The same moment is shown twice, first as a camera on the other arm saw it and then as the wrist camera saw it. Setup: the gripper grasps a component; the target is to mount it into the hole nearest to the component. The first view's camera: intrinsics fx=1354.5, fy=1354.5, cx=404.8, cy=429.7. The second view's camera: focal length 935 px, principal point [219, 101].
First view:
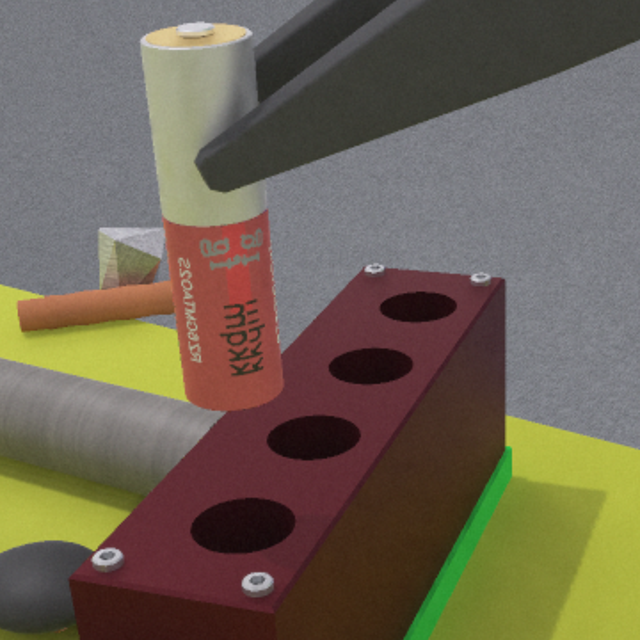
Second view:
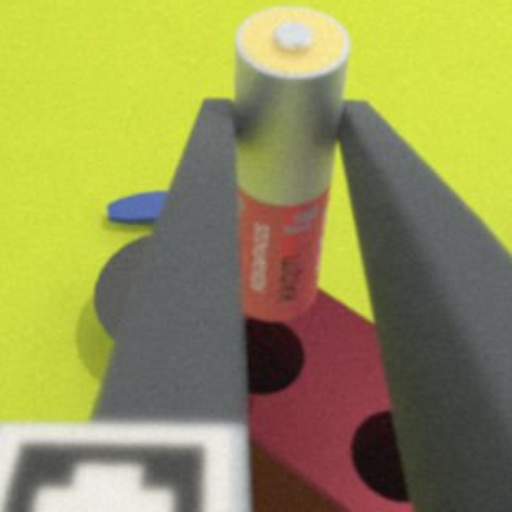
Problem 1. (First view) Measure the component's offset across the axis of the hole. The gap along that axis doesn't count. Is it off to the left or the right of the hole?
right
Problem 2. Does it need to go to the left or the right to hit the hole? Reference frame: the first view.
left
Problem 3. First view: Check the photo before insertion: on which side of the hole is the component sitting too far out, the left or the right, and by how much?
The right, 1.2 mm
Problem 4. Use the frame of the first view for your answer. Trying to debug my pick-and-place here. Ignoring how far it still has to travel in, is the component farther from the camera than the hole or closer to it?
Farther
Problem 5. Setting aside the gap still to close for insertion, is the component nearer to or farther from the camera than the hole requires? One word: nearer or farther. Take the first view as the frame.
farther
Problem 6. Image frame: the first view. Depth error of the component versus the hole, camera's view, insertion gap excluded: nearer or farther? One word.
farther
